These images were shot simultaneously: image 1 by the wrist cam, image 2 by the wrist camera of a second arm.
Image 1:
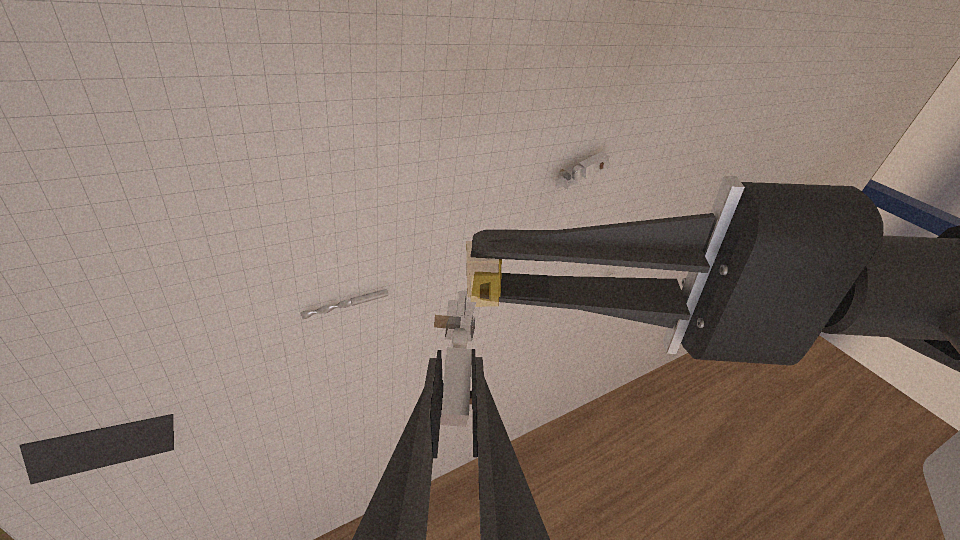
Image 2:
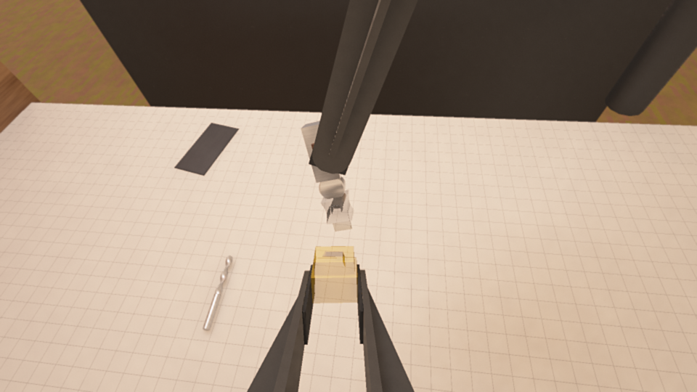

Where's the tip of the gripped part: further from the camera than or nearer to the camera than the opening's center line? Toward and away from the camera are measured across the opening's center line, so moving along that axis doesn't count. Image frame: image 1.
nearer
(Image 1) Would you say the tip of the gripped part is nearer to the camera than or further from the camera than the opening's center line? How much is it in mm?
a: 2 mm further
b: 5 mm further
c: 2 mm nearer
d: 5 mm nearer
d
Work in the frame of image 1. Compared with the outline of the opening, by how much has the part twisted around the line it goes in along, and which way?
Clockwise, 7°.
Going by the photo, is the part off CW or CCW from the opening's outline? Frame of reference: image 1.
It's off 7° CW.
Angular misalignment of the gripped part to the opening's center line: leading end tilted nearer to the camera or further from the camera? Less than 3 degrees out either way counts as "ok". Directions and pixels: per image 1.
nearer
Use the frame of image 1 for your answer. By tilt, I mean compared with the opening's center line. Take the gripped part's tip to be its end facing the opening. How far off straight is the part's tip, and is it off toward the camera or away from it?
13°, toward the camera
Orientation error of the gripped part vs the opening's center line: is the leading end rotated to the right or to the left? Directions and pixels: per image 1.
right
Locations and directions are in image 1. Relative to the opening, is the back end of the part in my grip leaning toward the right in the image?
No
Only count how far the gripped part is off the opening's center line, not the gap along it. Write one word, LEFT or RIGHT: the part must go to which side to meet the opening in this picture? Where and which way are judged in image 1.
RIGHT
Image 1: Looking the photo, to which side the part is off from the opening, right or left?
Left
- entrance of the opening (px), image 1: [484, 291]
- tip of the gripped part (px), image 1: [461, 296]
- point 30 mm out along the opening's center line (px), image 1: [487, 338]
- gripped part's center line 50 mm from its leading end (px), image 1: [455, 401]
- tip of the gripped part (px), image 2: [343, 228]
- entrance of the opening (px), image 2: [334, 253]
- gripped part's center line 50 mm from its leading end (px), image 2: [319, 138]
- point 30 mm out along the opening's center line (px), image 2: [332, 201]
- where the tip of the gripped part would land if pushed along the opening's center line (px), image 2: [344, 241]
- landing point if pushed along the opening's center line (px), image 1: [461, 284]
